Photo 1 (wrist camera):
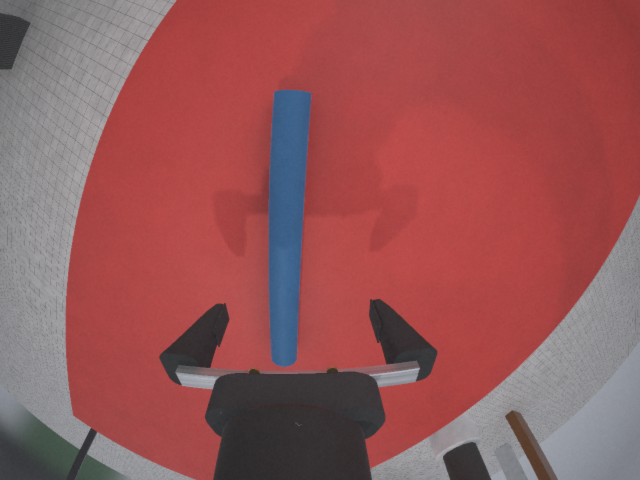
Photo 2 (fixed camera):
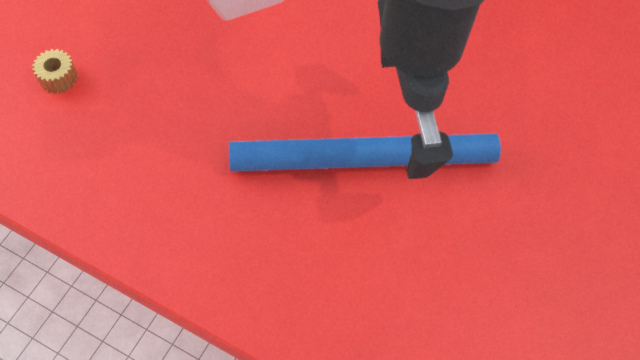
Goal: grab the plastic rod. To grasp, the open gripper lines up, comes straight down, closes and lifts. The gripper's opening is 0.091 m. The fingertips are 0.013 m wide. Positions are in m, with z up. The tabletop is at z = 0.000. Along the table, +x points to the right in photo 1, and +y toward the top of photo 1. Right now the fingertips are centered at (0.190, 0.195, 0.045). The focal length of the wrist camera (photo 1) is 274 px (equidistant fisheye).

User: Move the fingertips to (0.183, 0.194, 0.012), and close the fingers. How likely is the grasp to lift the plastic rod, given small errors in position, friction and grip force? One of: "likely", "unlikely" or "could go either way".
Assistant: likely

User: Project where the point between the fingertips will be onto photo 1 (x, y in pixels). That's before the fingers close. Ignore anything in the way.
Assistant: (290, 285)

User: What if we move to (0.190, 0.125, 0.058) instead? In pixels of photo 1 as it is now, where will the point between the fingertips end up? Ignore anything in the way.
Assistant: (301, 393)

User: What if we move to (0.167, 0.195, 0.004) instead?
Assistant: (268, 278)

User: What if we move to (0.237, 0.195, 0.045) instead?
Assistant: (371, 308)

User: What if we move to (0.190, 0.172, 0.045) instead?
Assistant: (299, 338)

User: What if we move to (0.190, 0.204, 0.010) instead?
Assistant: (298, 271)

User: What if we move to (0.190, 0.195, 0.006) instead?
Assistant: (299, 280)

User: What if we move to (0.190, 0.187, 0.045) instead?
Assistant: (298, 320)
